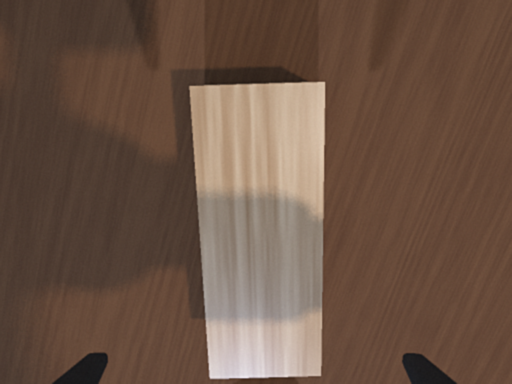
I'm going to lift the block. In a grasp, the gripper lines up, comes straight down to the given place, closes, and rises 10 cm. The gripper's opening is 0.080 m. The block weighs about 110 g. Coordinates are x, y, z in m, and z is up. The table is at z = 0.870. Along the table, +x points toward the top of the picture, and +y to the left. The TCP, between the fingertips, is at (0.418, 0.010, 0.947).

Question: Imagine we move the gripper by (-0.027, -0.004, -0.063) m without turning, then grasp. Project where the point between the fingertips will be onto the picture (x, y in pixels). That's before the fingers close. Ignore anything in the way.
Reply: (264, 318)

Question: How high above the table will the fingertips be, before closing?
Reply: 0.015 m

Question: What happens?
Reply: It's held firmly, and lifts cleanly.

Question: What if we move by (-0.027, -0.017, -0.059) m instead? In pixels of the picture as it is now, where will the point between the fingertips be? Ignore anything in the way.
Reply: (294, 322)
